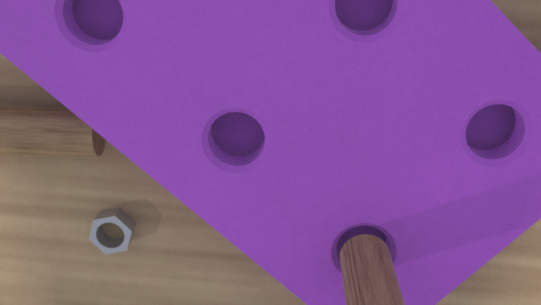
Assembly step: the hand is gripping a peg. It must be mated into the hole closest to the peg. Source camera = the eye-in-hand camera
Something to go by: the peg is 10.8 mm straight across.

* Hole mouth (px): [363, 252]
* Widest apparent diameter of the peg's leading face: 50 px
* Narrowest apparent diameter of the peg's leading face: 43 px
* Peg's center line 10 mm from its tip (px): [369, 281]
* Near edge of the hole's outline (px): [358, 228]
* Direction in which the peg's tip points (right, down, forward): [0.04, -0.35, 0.94]
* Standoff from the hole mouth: 2 mm
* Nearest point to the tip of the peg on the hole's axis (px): [364, 256]
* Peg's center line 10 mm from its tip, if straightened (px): [369, 281]
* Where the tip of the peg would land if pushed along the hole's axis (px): [363, 252]
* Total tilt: 0 degrees
